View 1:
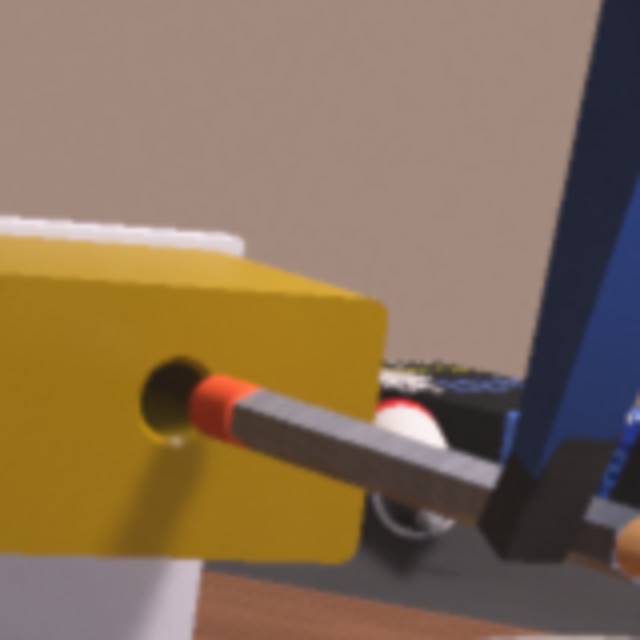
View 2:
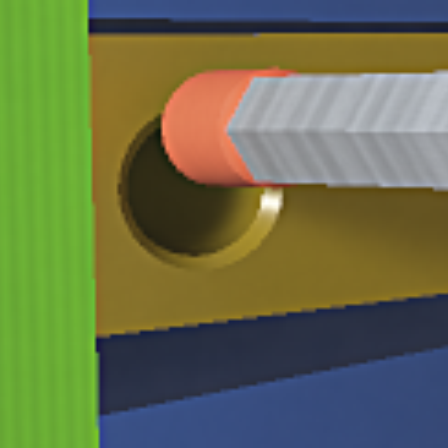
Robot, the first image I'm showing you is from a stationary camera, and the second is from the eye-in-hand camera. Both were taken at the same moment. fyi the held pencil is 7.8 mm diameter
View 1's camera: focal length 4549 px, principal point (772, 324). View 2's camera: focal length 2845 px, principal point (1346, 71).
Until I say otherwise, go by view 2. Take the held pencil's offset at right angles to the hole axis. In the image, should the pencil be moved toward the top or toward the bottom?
Bottom
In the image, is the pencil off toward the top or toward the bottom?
Top
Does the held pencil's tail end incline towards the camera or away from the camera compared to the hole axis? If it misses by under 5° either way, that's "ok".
ok
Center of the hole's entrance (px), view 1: (177, 401)
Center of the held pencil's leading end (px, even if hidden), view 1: (212, 405)
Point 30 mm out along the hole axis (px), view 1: (299, 446)
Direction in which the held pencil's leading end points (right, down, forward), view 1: [-0.59, -0.15, 0.80]
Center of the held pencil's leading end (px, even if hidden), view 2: (213, 128)
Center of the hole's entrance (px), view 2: (202, 186)
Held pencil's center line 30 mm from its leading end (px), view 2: (428, 129)
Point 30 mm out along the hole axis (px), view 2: (421, 192)
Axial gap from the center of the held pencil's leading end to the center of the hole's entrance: 2.0 mm
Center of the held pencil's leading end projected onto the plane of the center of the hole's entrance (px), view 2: (200, 128)
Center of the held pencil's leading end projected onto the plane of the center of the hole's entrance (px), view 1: (204, 402)
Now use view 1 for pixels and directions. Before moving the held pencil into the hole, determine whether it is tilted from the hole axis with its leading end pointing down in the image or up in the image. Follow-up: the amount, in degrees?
Down, 1°
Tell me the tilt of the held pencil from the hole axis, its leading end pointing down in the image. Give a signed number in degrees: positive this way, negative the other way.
+1
